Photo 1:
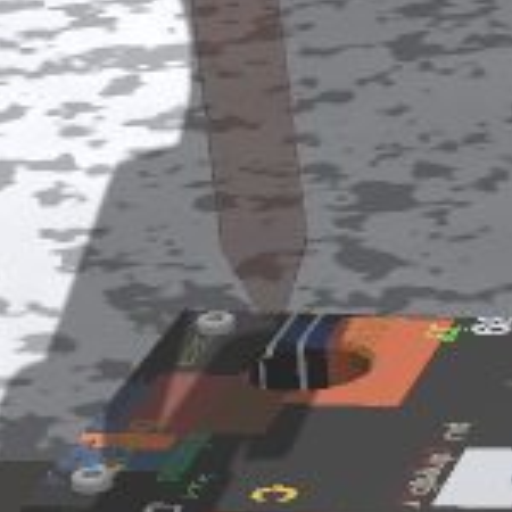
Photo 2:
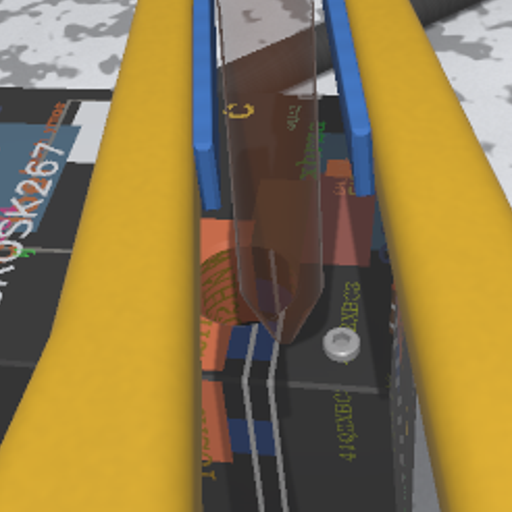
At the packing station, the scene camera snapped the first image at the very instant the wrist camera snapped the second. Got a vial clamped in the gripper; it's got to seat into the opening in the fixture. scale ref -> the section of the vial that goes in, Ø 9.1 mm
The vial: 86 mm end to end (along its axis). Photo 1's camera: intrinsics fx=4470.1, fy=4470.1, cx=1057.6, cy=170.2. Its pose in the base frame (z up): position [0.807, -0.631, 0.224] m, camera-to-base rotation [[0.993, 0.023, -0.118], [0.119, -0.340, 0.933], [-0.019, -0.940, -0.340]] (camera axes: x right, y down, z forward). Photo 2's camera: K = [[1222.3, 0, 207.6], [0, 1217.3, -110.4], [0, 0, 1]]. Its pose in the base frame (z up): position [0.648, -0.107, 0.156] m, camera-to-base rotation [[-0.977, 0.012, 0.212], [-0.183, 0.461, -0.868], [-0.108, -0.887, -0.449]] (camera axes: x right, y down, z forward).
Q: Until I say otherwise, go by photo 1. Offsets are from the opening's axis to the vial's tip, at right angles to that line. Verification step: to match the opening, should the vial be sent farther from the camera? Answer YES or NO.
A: NO
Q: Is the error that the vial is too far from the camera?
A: Yes
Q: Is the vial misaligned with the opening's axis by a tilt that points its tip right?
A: yes
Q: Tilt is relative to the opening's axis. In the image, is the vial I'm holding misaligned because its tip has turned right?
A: Yes
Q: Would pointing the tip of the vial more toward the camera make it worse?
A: Yes
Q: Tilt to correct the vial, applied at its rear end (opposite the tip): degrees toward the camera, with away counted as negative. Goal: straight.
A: 1.7°
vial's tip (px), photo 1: (273,316)
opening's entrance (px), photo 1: (308,364)
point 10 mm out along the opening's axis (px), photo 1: (301,275)
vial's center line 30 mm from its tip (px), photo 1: (240,46)
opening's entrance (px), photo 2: (242,280)
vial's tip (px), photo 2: (284,336)
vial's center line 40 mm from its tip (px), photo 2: (267,43)
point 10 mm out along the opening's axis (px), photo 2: (234,216)
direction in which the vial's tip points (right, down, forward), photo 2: [0.07, 0.88, 0.47]
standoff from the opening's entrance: 1.4 mm
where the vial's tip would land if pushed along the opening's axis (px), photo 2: (285,345)
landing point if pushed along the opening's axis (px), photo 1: (274,329)
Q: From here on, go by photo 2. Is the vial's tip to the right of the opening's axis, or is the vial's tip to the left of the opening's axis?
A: right
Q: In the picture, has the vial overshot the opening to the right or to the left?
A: It has overshot to the right.
